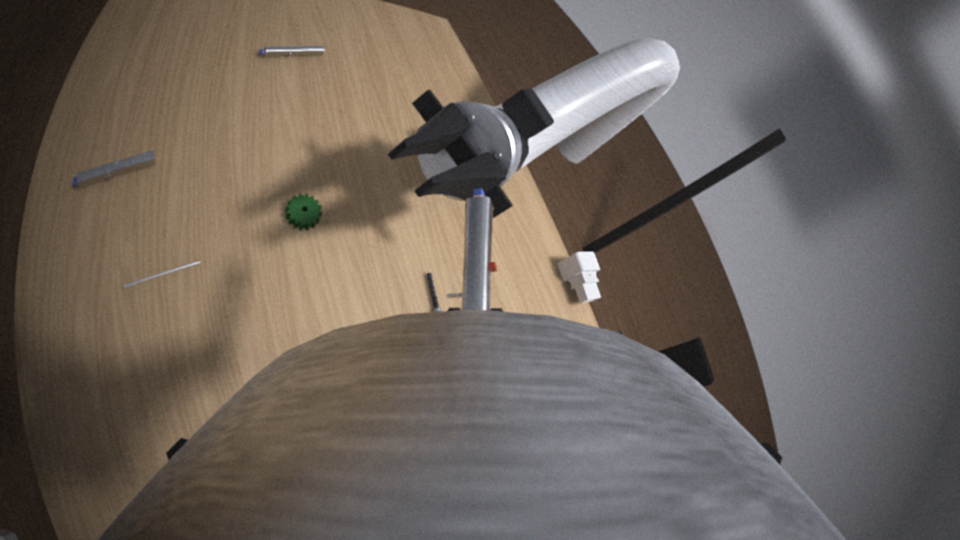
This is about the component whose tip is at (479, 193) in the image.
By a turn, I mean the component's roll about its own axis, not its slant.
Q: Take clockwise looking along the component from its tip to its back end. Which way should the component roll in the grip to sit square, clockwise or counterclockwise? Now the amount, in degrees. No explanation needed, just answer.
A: Counterclockwise, 14 degrees
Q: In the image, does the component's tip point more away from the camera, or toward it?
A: Away
